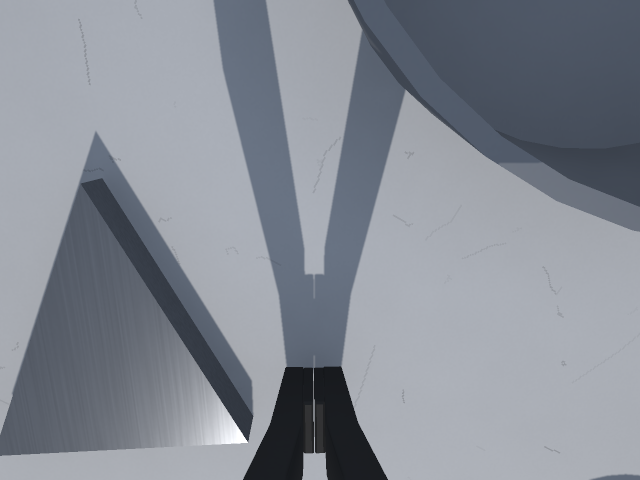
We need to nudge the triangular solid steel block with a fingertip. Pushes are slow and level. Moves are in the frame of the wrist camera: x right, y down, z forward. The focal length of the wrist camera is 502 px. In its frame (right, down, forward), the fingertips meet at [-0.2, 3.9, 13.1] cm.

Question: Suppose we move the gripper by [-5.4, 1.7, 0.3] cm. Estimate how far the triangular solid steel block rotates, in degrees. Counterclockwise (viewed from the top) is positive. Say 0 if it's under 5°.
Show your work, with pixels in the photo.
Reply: The push goes from [313, 390] to [110, 452].
In the photo, it goes mostly left.
The center of mass is at [117, 357].
The push's line passes below the center of mass.
Pushing left, below the center of mass, turns it clockwise.
Answer: -56
